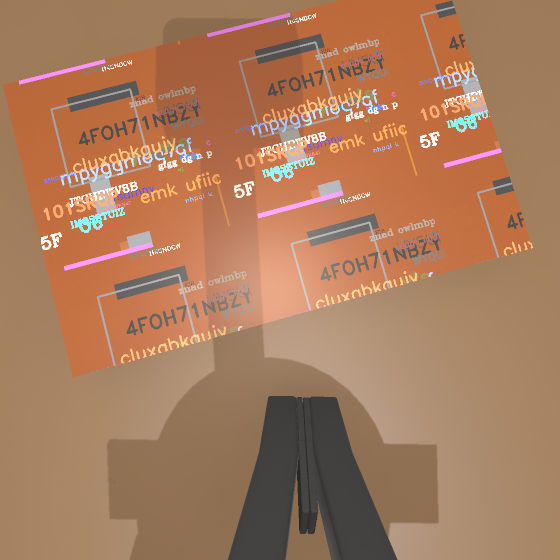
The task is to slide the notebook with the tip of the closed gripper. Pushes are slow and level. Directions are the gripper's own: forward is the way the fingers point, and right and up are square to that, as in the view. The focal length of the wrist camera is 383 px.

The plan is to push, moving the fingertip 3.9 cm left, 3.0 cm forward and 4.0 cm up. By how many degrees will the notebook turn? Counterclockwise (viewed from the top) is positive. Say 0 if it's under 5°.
-21

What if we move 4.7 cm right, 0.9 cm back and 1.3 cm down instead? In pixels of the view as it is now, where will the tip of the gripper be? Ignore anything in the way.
(449, 461)

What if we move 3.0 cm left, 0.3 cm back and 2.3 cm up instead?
(198, 361)
